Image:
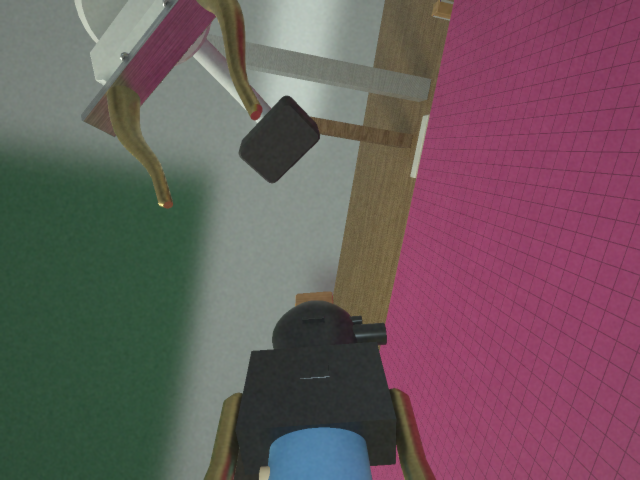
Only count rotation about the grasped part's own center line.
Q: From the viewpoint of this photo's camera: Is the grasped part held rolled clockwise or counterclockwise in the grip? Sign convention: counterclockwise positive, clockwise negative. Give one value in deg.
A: +3
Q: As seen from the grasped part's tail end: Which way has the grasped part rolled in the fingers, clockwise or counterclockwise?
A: Counterclockwise
